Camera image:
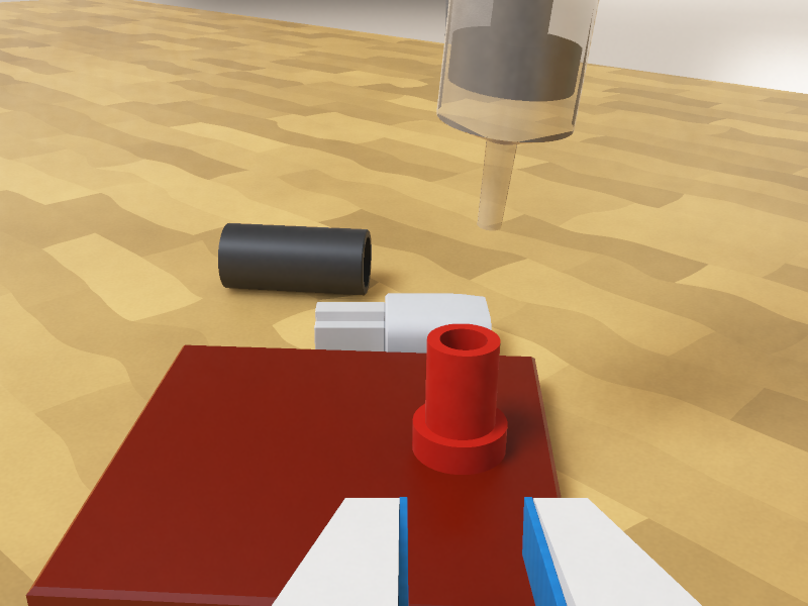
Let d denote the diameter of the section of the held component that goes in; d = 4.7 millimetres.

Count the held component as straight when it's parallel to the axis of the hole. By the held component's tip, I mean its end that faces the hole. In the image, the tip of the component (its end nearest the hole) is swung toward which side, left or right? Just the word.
left
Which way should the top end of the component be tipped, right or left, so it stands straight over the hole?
It should be tipped left.
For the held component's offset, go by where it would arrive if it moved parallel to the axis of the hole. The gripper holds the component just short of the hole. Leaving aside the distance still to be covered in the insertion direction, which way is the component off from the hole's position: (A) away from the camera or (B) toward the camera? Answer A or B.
A
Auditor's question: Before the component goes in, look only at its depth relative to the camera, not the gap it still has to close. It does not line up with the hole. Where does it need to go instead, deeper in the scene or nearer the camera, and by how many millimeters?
Nearer the camera, 7.2 mm
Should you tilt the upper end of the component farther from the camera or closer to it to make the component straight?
farther
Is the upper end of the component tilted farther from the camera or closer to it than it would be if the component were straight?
closer
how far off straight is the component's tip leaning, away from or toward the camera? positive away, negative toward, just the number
+4°
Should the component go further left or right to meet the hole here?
left
